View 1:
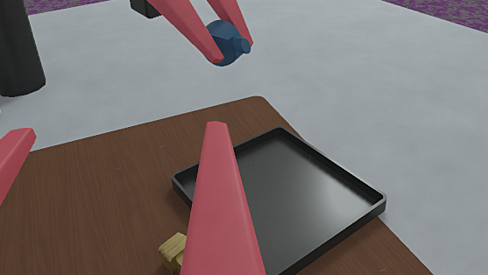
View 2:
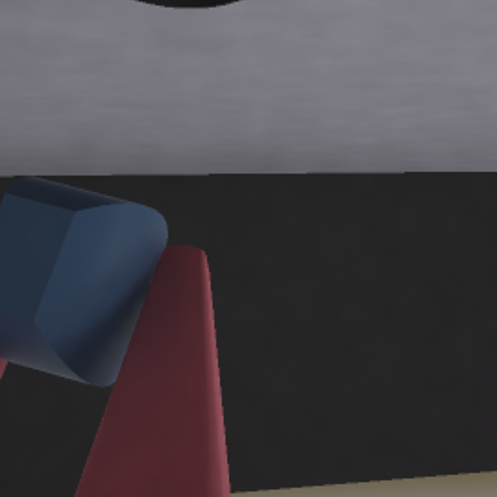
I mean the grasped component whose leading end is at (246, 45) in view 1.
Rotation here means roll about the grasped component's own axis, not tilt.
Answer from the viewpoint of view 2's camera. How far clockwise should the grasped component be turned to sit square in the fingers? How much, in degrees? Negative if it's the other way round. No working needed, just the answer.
-16.7

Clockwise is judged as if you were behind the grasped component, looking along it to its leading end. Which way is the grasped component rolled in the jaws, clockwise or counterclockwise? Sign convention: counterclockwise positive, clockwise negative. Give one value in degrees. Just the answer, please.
-16.7

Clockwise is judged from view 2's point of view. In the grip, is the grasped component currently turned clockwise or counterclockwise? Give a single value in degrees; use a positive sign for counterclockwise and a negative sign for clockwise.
-16.7
